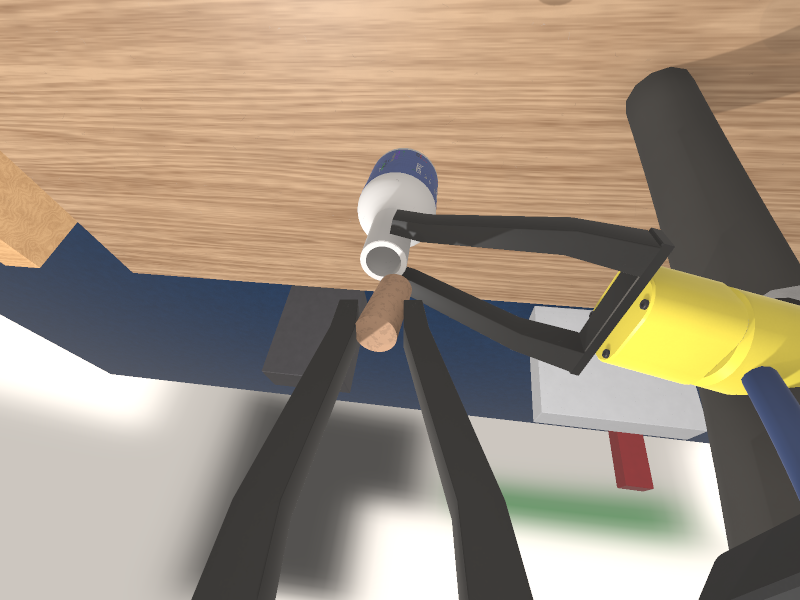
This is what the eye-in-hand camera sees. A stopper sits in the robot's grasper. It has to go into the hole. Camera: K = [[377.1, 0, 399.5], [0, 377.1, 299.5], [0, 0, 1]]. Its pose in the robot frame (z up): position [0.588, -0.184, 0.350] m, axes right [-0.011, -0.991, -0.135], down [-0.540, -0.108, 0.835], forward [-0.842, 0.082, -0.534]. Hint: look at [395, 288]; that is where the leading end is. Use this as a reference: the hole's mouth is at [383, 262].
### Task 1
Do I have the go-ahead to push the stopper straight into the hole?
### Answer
Not yet. Tilt the stopper's back end 7° to the right and 3° away from the viewer, pivoting on its leading end. Shift the stopper 9.0 mm to the left and 7.9 mm toward the viewer. Then guide it straight in.
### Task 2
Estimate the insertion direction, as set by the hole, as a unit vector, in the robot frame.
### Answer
[-0.34, 0.03, -0.94]
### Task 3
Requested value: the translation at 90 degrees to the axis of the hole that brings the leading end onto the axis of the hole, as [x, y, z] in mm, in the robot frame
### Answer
[8.8, 7.5, -3.0]
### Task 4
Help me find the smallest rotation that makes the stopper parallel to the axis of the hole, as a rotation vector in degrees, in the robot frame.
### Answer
[6, -4, -2]
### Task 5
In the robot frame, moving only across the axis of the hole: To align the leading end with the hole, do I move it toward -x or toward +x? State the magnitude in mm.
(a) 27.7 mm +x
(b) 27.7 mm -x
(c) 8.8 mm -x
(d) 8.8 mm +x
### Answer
d
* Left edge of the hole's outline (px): [366, 258]
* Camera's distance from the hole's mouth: 19.4 cm
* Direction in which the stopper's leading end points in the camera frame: [0.21, -0.53, 0.82]
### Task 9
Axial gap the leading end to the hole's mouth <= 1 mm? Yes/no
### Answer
No
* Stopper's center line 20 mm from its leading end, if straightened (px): [390, 313]
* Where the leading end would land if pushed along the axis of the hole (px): [397, 278]
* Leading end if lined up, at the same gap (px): [380, 271]
